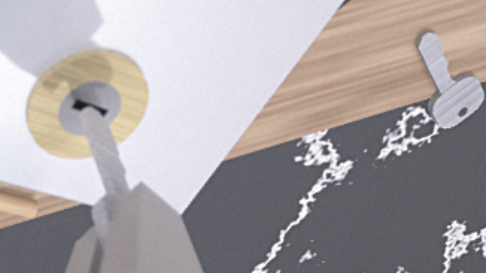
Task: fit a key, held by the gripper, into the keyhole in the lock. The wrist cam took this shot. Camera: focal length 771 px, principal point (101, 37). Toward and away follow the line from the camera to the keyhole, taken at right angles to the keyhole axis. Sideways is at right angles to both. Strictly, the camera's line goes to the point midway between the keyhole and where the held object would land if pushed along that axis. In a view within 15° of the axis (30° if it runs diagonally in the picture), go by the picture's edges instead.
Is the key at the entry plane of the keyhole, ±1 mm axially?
Yes
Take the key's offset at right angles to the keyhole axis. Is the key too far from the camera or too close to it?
Too far from the camera, by 0.7 mm.
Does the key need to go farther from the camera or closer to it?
Closer to the camera, by 0.7 mm.
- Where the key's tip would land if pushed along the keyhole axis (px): (91, 111)
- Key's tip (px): (91, 112)
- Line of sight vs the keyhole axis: 41°
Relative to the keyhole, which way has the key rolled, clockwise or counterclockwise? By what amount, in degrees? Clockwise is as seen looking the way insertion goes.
11° clockwise
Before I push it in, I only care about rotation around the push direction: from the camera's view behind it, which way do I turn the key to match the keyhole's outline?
Counterclockwise
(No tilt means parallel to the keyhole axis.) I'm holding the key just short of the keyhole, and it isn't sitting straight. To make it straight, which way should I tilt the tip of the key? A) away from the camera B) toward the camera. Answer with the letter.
B
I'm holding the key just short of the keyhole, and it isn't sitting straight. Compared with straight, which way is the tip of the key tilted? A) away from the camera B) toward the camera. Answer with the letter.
A
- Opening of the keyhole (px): (89, 109)
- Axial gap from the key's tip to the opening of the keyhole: 0.3 mm
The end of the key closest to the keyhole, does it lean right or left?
It leans right.
